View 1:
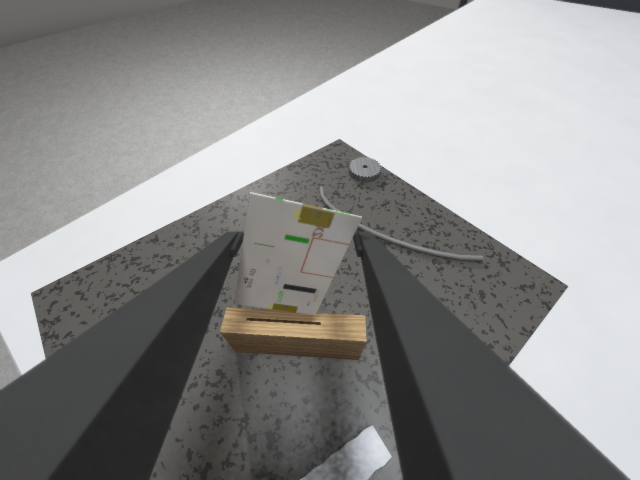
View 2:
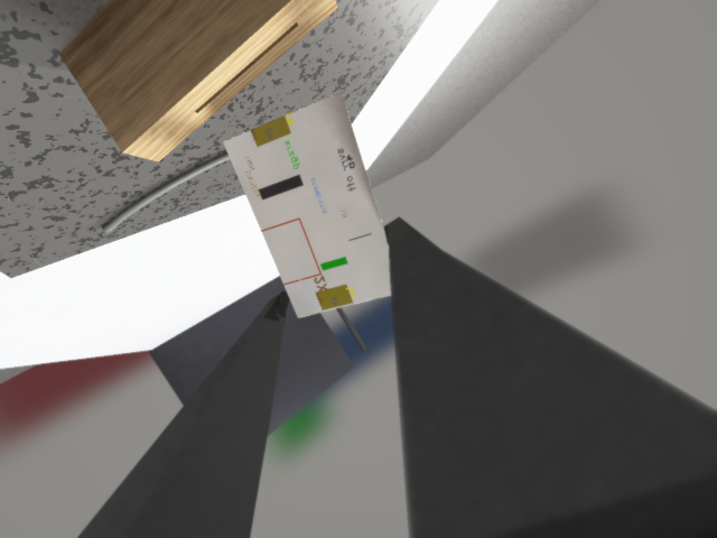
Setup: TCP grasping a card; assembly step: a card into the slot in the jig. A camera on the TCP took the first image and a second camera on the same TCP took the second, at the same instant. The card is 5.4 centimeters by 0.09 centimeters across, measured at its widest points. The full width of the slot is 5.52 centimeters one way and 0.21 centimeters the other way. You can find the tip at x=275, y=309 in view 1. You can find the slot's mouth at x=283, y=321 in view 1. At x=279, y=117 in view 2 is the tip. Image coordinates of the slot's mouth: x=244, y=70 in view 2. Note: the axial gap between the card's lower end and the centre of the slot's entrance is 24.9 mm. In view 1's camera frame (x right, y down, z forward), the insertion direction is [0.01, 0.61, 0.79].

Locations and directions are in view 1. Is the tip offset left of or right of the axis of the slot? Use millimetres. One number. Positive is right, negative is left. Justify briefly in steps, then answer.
Tip at x=275, y=309, slot at x=283, y=321
Gap along the axis ≈ 24.9 mm
Pushed straight in, it lands at x=280, y=323
Its miss has a component of 3.6 px left
Scale that way ≈ 1.39 px/mm
Offset = 3.6 / 1.39 = 2.6 mm
Final answer: -2.6
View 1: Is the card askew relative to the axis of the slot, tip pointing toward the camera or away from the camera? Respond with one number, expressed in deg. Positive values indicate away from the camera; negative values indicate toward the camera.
-5
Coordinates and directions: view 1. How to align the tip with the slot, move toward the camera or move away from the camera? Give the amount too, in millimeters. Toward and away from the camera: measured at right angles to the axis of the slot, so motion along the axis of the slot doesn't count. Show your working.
View 1: tip at x=275, y=309, slot at x=283, y=321
View 2: tip at x=279, y=117, slot at x=244, y=70
Let g be the gap along the axis, d the offset away from view 1's camera, and s the offset to the right in view 1
s ≈ -2.6 mm
In view 1 it looks 8.9 mm out along the axis: 0.39 g + 0.92 d + 0.01 s = 8.9
In view 2 it looks 19.3 mm out along the axis: 0.82 g + 0.47 d + 0.32 s = 19.3
Solving: g = 25.1 mm, d = -0.9 mm
Final answer: 0.9 mm away
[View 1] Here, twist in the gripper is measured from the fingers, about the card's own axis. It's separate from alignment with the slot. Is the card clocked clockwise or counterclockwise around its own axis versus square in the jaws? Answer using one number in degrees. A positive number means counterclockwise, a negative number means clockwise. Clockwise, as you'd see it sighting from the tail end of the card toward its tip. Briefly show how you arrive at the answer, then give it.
Across its tip, its midline runs from x=236, y=303 to x=313, y=314
Square in the fingers, that would run from x=236, y=302 to x=313, y=315
So it's rolled about 1° counterclockwise
Final answer: 1
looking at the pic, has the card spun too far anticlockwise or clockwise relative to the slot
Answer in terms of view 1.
anticlockwise
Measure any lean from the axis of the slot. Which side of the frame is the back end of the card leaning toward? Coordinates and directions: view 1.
Right
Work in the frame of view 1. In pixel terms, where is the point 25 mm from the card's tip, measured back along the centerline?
x=283, y=285
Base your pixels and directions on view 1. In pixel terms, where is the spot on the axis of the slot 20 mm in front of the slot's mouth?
x=280, y=310
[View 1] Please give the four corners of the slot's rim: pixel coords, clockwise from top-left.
x=247, y=317, x=320, y=322, x=320, y=325, x=246, y=320
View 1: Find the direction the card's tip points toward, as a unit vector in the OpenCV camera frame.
[-0.27, 0.72, 0.64]
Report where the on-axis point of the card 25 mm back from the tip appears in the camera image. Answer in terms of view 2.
x=302, y=179
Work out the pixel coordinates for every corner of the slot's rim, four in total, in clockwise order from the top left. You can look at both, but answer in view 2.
x=194, y=111, x=296, y=22, x=297, y=25, x=198, y=113
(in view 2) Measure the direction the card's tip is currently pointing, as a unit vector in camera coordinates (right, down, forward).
[-0.32, -0.91, -0.27]
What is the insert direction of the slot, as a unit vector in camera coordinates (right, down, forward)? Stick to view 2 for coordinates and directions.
[-0.53, -0.84, -0.02]
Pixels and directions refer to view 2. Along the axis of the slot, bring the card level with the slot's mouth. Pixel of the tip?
x=245, y=64
